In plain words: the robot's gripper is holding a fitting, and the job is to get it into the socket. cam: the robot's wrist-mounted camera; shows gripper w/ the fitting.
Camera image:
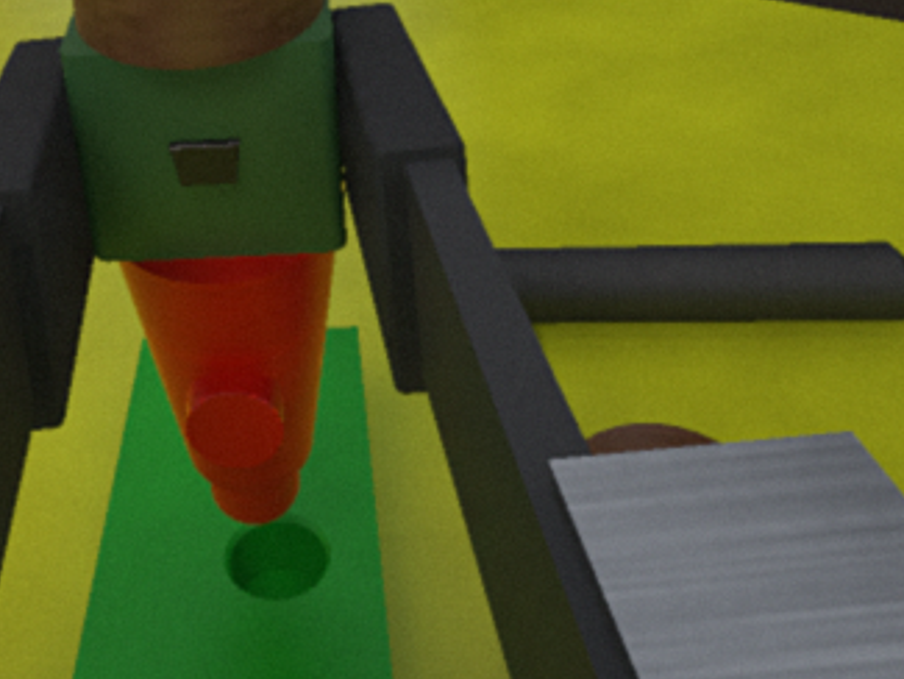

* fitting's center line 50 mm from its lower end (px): (212, 110)
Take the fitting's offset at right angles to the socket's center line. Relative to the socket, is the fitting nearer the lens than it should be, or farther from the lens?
Nearer
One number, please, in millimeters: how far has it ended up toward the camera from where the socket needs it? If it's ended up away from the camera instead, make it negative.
+1.0 mm
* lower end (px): (255, 486)
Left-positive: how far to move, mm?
-1.6 mm
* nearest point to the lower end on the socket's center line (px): (268, 477)
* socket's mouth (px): (277, 554)
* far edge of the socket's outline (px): (272, 517)
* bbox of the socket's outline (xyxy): [229, 516, 326, 595]
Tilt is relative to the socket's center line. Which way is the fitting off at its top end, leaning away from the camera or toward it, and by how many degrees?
Toward the camera, 10°
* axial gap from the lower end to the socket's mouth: 10.1 mm
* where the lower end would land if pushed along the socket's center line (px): (264, 563)
